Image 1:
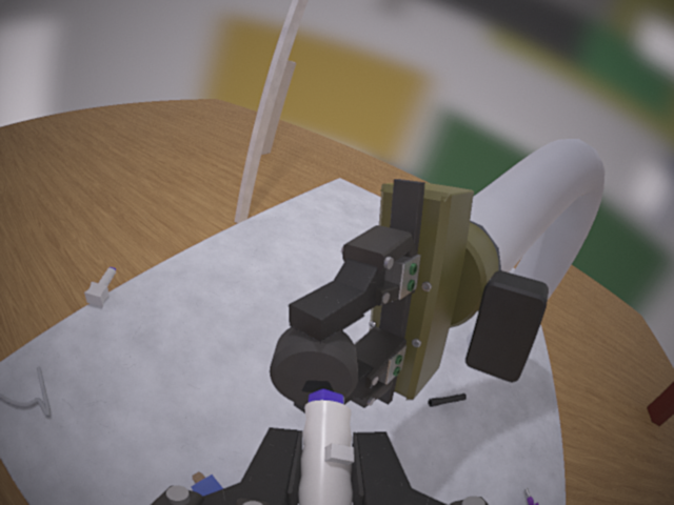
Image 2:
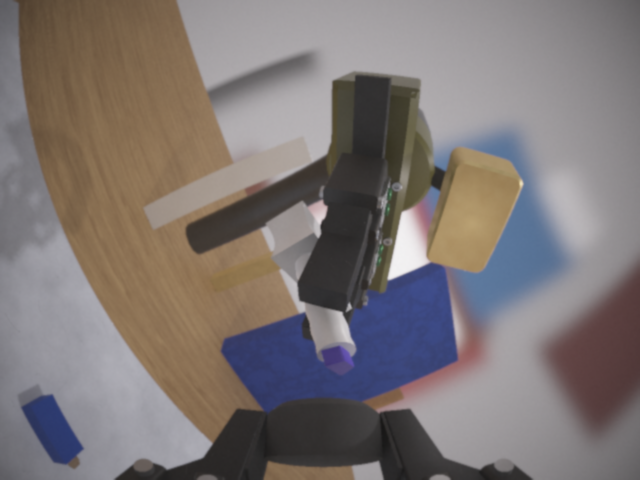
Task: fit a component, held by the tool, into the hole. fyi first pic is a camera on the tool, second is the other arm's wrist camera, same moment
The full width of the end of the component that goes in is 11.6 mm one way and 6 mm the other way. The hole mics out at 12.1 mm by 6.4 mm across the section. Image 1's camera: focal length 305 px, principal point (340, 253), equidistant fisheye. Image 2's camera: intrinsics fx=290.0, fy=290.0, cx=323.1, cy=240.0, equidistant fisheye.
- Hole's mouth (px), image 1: (317, 386)
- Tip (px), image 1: (328, 396)
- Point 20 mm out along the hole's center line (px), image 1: (314, 428)
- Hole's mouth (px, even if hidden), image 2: (314, 410)
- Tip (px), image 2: (341, 367)
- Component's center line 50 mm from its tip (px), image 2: (307, 258)
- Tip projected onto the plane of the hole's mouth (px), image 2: (343, 406)
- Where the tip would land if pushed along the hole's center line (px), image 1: (329, 371)
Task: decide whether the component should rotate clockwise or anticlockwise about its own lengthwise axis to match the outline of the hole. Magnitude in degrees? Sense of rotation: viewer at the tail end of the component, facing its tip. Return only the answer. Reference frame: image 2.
Anticlockwise, 28°
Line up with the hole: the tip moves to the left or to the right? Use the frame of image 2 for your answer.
Left
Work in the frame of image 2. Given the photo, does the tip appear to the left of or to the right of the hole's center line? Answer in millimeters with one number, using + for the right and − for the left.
8.1
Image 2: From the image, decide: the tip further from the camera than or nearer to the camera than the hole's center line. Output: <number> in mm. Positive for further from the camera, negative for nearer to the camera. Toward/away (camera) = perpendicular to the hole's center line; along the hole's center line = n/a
-4.0
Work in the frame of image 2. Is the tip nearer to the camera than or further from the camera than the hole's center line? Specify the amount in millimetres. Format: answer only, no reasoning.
Nearer, 4.0 mm
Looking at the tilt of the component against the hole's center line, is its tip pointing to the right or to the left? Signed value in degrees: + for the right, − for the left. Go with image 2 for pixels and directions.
14
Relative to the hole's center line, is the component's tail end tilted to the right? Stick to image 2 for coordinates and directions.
No
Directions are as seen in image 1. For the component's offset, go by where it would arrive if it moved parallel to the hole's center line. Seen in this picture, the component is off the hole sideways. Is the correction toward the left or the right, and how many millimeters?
Toward the left, 3.9 mm
